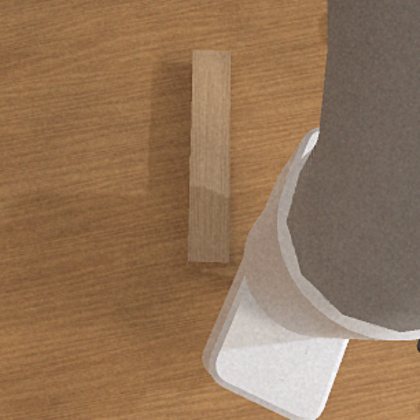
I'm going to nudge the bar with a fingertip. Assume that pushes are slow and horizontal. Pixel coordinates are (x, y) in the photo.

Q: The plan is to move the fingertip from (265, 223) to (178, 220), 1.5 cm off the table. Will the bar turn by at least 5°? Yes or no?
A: Yes
